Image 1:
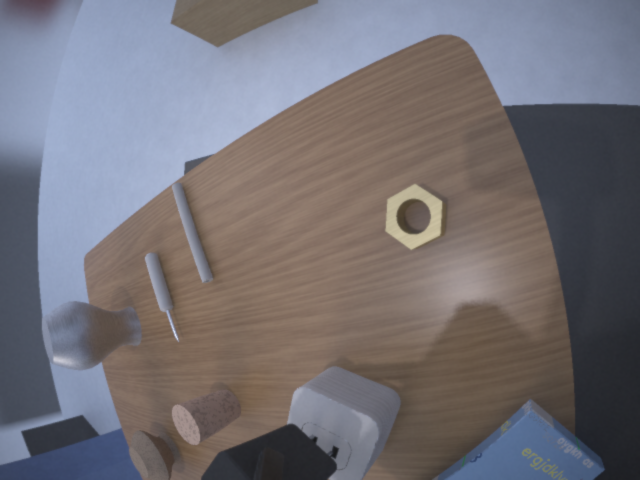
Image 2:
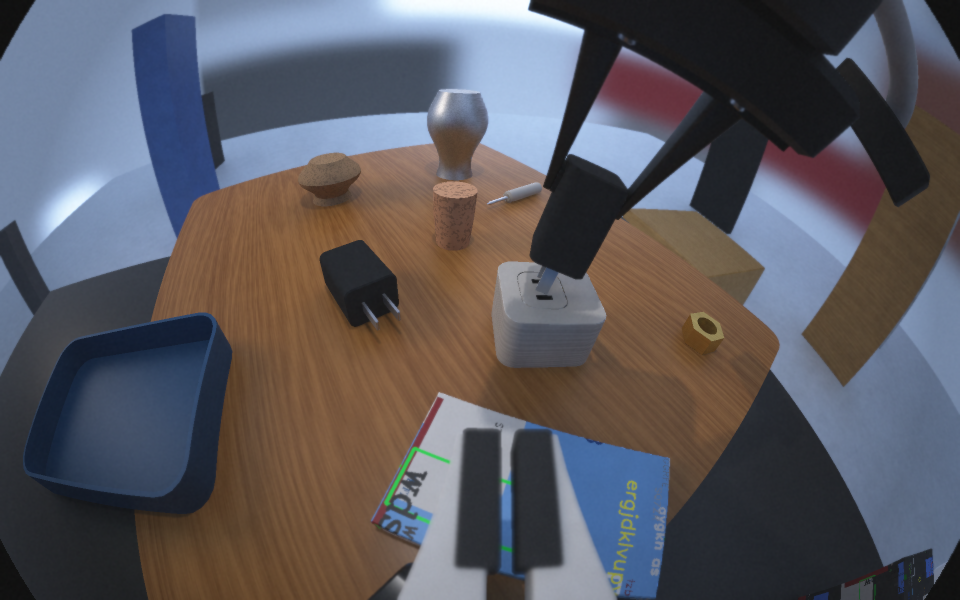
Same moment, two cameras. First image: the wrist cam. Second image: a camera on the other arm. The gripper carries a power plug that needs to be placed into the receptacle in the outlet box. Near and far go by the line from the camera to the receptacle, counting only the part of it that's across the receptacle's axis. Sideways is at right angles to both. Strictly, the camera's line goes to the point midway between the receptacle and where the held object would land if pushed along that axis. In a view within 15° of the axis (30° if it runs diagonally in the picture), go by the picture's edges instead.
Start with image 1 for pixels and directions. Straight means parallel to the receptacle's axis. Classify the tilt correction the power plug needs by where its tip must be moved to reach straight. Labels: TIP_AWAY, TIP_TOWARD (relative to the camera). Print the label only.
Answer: TIP_TOWARD
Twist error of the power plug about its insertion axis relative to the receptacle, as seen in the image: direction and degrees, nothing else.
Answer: clockwise 16°
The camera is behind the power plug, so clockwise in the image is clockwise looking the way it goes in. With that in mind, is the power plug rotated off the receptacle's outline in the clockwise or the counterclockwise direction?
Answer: It's rotated off in the clockwise direction.
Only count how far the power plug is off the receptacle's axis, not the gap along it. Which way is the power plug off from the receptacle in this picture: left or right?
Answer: left
